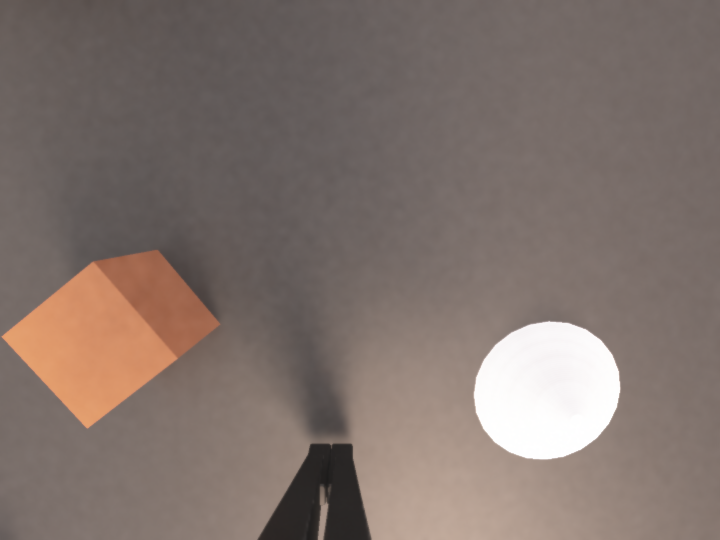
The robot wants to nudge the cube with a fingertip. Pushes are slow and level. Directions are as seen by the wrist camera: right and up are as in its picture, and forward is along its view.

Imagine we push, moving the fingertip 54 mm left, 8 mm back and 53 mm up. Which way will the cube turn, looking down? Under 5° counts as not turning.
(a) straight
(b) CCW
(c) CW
b

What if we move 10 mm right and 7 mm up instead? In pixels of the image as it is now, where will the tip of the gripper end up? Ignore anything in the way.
(358, 431)

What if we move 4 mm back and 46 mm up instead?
(330, 327)

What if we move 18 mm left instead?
(282, 451)
